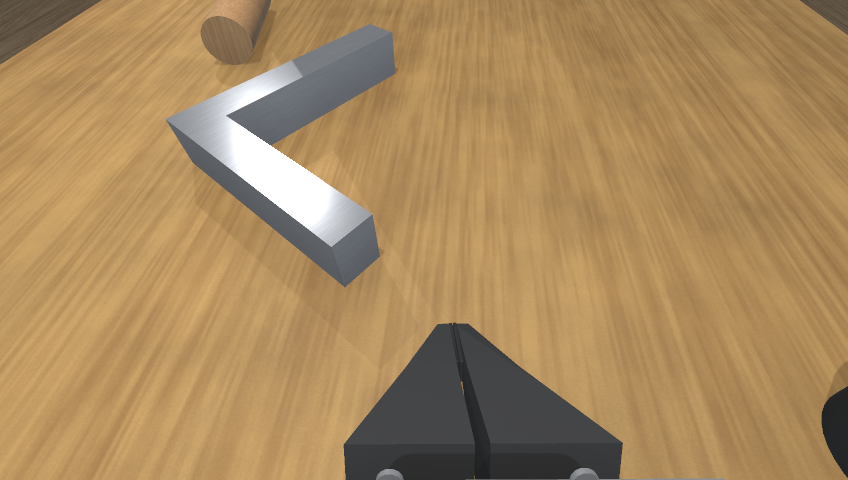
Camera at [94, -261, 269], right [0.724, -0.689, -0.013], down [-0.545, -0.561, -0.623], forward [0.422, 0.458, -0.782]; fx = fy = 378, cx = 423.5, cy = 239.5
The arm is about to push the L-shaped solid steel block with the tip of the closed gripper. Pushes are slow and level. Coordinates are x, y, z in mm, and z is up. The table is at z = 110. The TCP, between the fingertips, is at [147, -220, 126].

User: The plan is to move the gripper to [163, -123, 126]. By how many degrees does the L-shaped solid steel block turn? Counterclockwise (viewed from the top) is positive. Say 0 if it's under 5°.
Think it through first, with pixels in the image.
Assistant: The push goes from [452, 331] to [344, 191].
In the image, it goes mostly up.
The center of mass is at [293, 128].
The push's line passes through the center of mass.
Pushing up, through the center of mass, slides it with almost no turn.
Answer: 0

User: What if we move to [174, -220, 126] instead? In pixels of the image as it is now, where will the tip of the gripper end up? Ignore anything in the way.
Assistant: [496, 290]

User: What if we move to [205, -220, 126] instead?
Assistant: [537, 251]

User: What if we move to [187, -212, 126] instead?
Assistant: [500, 263]

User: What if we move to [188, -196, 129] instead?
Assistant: [477, 237]
